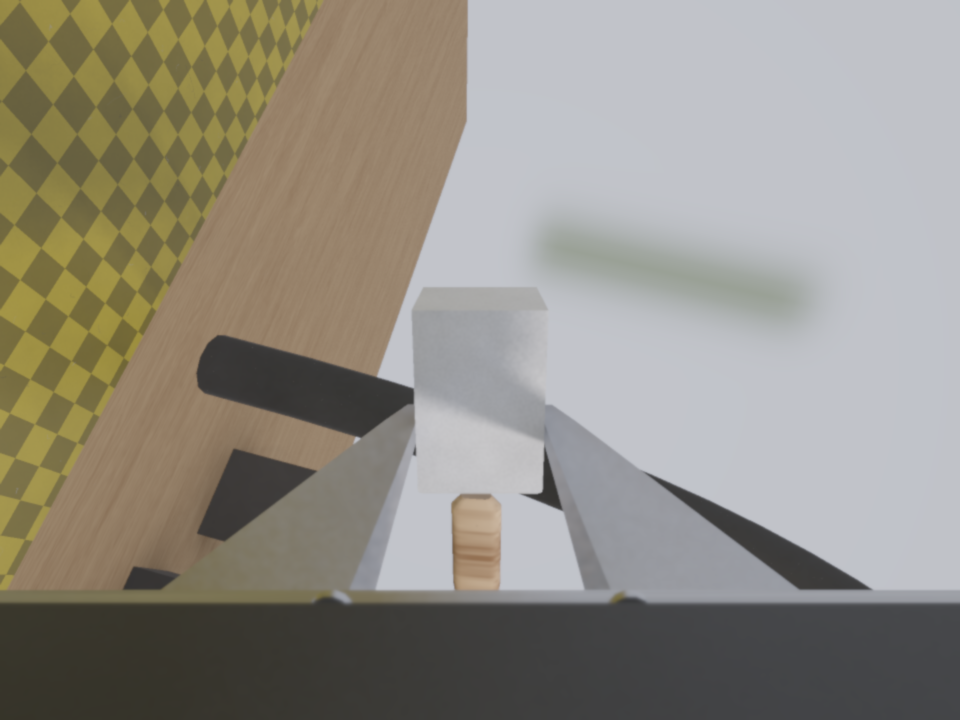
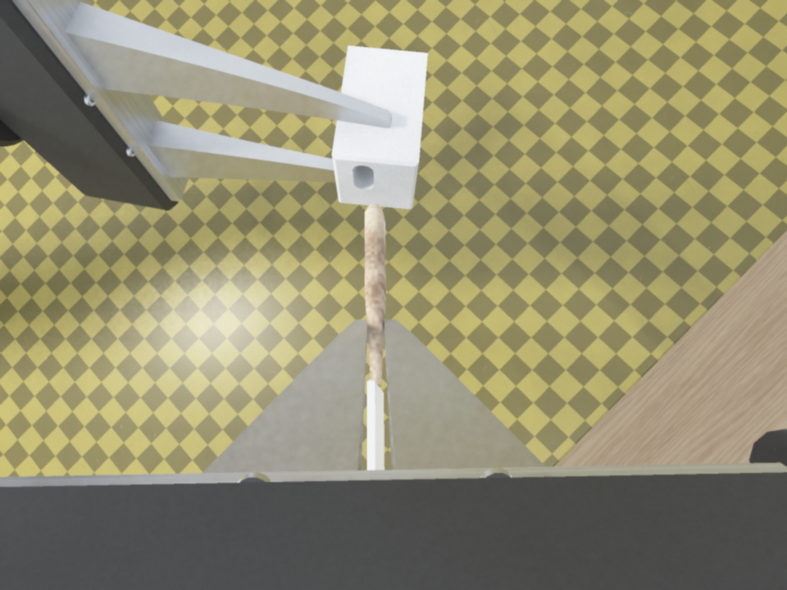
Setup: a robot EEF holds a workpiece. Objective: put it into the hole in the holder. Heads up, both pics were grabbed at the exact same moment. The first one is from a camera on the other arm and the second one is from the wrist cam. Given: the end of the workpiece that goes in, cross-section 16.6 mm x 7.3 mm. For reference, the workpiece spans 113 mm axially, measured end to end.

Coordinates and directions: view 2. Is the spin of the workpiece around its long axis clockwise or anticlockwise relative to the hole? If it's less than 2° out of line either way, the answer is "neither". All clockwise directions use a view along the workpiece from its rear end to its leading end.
anticlockwise
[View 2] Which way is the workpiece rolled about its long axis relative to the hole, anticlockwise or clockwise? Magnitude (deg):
anticlockwise, 6°
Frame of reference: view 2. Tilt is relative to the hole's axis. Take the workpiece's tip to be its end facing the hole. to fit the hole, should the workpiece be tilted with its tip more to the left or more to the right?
right
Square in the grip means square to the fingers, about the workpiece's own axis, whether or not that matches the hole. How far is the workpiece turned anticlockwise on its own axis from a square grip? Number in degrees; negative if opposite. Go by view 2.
6
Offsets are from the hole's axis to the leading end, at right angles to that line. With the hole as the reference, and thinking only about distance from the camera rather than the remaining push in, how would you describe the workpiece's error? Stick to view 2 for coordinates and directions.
Further from the camera than the target
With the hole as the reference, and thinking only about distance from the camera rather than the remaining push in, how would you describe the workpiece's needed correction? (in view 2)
Closer to the camera
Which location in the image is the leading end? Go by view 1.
(476,495)
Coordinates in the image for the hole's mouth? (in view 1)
(497,475)
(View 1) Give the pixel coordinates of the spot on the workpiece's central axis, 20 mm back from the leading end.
(476,544)
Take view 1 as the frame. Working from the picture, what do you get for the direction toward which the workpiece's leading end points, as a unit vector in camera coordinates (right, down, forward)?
[0.00, -0.92, -0.40]
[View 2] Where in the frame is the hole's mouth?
(363,177)
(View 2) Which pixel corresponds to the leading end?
(375,209)
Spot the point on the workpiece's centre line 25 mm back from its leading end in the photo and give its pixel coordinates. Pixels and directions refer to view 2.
(375,265)
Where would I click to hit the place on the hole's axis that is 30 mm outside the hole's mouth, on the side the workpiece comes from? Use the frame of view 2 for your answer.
(355,244)
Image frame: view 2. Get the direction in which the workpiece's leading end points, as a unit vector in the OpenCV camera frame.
[-0.02, -0.95, 0.32]
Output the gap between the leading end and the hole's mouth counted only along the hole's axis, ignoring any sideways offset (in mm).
10 mm
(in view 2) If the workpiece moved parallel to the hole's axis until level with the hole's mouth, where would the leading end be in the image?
(377,187)
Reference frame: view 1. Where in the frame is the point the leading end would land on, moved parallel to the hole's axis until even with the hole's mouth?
(476,466)
